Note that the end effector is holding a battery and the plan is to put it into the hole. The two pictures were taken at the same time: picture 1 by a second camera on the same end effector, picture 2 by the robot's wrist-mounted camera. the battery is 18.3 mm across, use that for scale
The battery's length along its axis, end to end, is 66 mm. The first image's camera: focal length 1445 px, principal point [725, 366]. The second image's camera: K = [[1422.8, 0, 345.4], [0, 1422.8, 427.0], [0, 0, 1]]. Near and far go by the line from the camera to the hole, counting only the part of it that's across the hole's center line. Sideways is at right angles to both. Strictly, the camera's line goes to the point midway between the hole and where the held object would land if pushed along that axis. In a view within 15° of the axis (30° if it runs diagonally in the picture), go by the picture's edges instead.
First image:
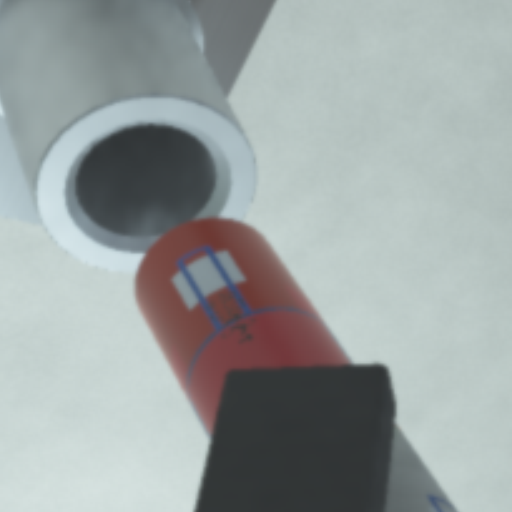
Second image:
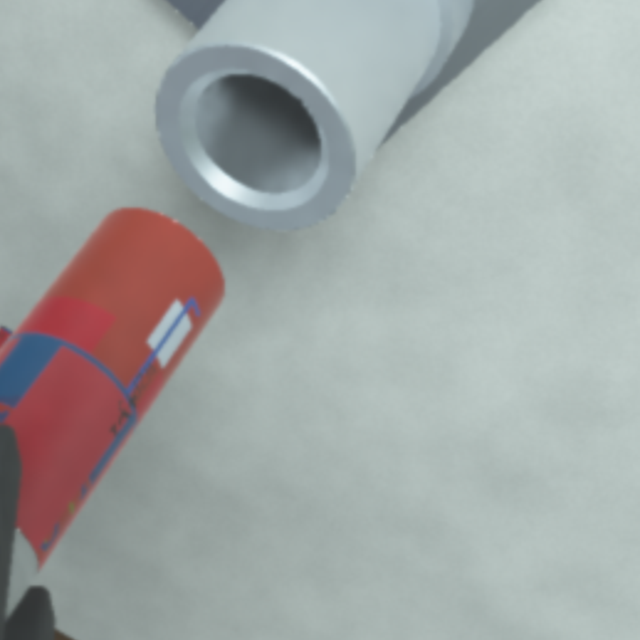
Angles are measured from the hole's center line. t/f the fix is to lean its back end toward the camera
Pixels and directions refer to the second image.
true
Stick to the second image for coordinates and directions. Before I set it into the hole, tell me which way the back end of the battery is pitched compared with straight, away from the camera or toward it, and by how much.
Away from the camera by 7°
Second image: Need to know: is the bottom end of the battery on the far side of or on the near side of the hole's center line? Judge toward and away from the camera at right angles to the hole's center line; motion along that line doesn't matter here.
Far side
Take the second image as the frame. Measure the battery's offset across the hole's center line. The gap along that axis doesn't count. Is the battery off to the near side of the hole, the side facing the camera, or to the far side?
far
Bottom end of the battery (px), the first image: [206, 278]
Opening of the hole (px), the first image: [150, 188]
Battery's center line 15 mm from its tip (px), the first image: [243, 338]
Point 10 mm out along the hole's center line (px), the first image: [167, 229]
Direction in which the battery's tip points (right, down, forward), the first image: [-0.54, -0.53, 0.66]
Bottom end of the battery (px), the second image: [162, 261]
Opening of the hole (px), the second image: [252, 141]
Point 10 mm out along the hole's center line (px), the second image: [223, 182]
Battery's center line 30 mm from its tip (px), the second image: [38, 431]
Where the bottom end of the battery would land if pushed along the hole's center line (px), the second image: [241, 154]
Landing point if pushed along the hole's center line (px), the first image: [158, 170]
